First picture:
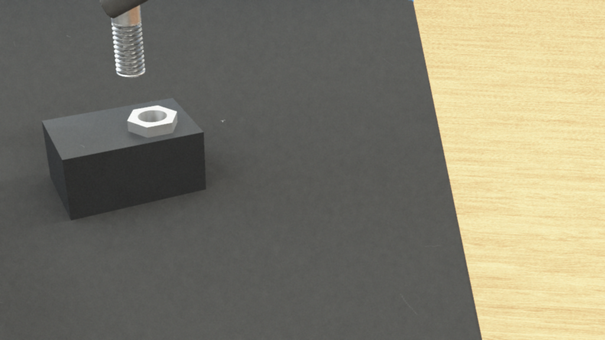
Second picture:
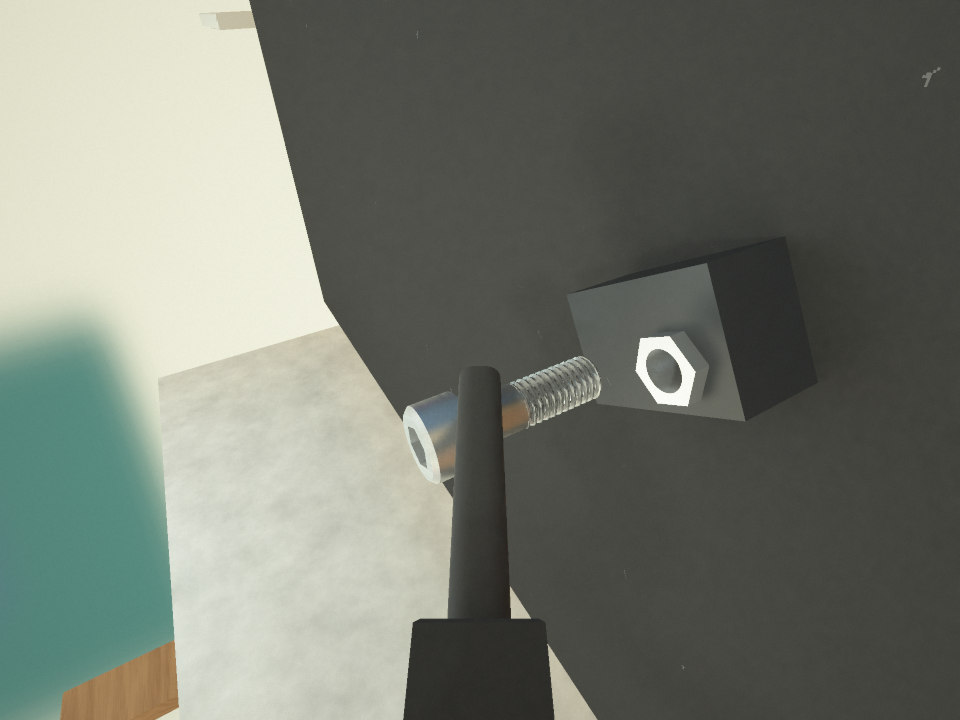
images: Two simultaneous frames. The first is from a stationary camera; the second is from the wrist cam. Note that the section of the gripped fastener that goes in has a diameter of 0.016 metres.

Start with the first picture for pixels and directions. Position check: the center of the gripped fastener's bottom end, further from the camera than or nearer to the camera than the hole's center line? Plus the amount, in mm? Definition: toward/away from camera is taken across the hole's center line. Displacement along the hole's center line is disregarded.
further, 4.0 mm
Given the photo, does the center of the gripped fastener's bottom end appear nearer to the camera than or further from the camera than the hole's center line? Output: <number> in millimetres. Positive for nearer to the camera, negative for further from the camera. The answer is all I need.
-4.0
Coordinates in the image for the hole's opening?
[152, 116]
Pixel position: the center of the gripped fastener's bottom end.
[130, 72]
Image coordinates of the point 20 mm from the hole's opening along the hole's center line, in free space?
[149, 83]
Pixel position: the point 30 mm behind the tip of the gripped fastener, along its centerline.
[126, 19]
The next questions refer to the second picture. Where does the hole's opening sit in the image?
[663, 371]
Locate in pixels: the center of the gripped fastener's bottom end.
[587, 376]
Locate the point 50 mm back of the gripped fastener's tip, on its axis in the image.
[459, 429]
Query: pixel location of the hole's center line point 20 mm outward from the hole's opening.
[619, 390]
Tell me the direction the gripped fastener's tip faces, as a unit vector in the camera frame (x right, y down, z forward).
[0.87, -0.31, 0.38]
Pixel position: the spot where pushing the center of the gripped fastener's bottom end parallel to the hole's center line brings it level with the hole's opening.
[642, 354]
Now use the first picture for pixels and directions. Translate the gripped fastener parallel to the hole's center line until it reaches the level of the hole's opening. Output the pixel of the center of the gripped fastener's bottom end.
[134, 114]
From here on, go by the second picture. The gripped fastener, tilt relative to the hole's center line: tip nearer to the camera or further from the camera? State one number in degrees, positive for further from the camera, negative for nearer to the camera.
0
